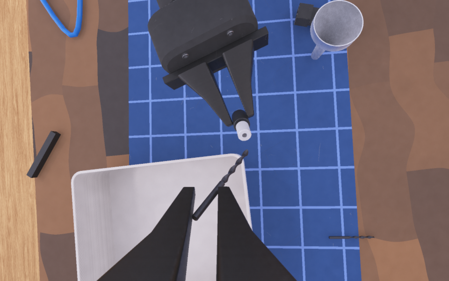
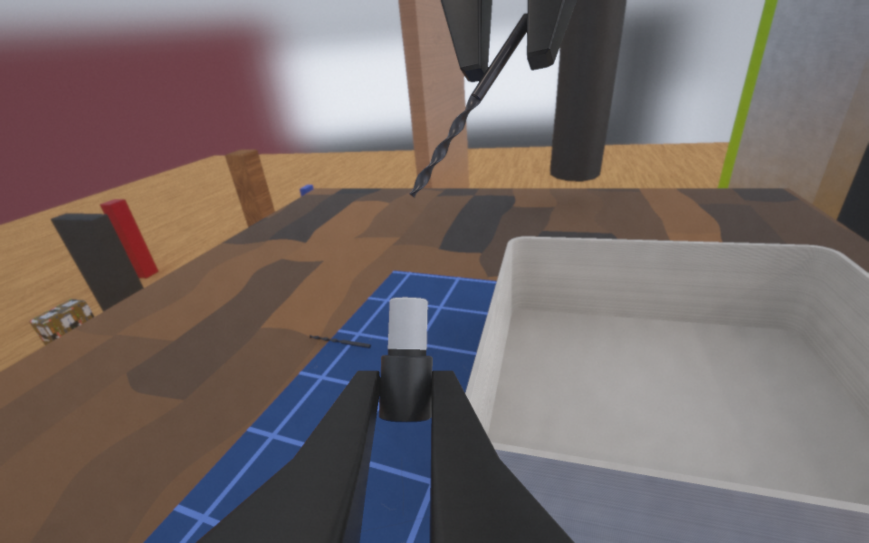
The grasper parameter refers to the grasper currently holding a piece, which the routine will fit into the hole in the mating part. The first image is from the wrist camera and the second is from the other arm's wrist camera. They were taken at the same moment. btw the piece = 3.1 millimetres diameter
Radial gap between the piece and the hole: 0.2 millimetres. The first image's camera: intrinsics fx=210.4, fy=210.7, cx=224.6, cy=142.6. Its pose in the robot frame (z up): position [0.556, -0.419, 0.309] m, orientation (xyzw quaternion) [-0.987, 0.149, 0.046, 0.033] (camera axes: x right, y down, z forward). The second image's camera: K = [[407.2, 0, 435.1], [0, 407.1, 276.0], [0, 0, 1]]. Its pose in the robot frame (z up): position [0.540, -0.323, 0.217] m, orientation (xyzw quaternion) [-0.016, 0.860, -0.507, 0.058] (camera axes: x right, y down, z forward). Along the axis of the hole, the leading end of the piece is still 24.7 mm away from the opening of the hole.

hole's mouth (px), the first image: (244, 135)
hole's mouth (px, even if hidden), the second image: (408, 299)
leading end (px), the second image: (411, 195)
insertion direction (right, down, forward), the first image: [-0.08, -0.57, 0.82]

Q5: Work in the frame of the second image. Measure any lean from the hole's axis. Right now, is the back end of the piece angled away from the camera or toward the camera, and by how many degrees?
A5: Toward the camera, 16 degrees
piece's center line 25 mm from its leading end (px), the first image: (225, 179)
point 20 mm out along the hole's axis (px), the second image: (411, 221)
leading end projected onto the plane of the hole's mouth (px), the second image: (408, 296)
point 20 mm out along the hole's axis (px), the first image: (249, 153)
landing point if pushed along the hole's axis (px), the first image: (241, 129)
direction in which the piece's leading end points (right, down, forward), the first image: [0.51, -0.52, 0.69]
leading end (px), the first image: (247, 151)

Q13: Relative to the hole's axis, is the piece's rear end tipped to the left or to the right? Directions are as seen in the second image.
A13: right

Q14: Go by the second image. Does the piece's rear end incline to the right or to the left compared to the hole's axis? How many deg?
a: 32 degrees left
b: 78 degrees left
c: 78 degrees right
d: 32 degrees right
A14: d

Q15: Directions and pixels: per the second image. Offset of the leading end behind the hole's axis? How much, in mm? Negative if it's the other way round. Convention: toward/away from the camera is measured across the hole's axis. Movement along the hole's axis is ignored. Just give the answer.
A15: -5.8
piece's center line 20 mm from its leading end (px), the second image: (457, 125)
